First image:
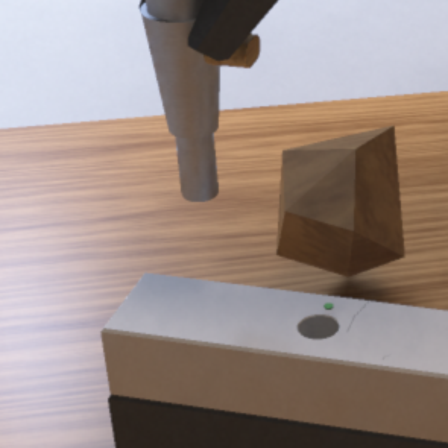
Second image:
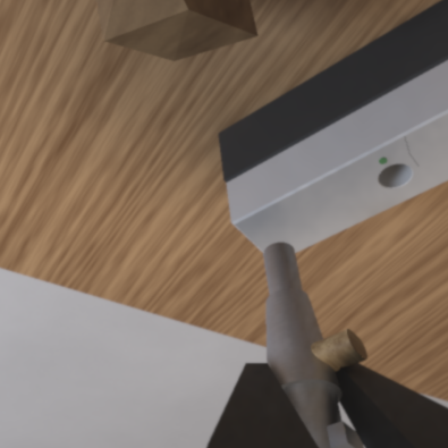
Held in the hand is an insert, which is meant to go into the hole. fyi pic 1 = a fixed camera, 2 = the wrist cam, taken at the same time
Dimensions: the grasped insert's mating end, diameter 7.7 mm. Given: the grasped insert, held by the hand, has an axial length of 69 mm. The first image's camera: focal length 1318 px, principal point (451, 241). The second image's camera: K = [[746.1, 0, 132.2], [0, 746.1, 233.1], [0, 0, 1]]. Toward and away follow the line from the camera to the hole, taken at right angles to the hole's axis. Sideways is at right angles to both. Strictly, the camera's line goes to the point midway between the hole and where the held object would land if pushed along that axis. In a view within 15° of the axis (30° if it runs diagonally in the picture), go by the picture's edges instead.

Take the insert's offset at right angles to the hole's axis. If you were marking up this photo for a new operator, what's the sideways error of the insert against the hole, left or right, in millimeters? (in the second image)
Left, 32.0 mm
